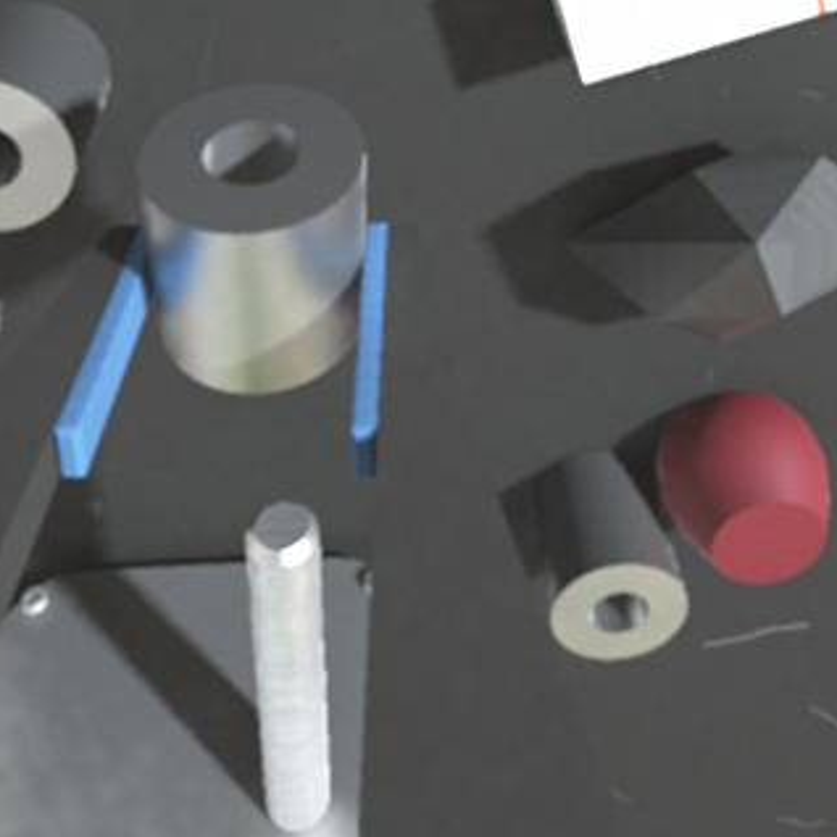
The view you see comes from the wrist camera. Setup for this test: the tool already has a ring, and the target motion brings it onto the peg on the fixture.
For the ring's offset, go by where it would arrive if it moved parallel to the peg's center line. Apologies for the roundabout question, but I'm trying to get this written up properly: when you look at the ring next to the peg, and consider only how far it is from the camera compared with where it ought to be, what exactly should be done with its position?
Move it farther from the camera
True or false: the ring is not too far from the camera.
True
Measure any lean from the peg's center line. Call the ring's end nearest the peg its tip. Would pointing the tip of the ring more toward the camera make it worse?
No
